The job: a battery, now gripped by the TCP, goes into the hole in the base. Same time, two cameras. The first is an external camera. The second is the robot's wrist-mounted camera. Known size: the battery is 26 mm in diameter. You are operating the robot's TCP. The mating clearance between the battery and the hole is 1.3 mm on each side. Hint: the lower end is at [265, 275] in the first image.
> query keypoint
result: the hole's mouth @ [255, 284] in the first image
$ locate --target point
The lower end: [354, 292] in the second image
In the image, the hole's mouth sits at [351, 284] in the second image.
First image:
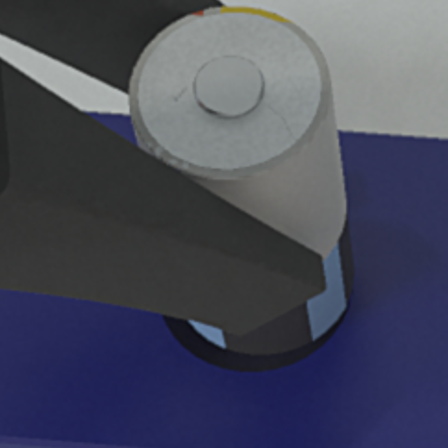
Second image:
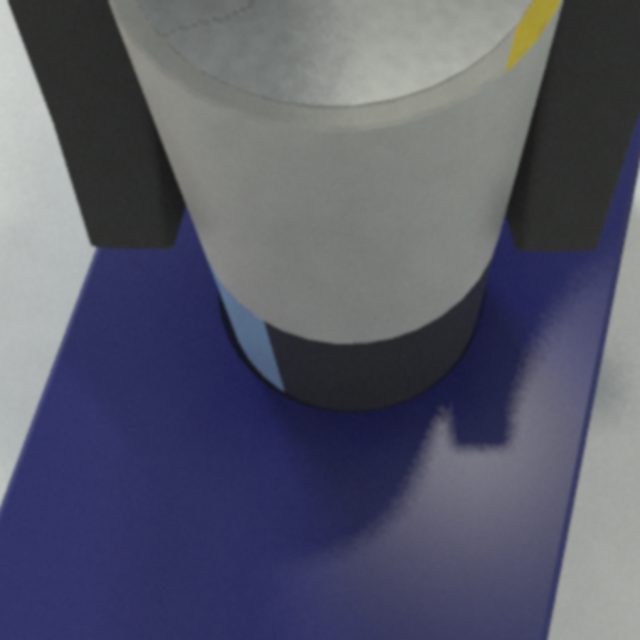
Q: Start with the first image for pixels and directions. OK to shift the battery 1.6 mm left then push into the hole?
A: Yes. It's already straight, so go ahead.
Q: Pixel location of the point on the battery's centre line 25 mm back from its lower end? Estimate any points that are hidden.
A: [248, 188]
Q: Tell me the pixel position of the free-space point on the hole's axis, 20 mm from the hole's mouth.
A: [241, 216]
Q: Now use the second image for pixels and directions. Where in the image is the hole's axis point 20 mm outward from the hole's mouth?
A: [346, 189]
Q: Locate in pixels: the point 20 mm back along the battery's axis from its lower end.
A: [349, 196]
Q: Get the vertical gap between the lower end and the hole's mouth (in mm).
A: 1.6
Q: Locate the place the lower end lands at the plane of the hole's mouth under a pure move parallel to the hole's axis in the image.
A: [354, 298]
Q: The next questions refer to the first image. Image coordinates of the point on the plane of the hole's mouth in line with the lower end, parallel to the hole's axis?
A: [266, 280]
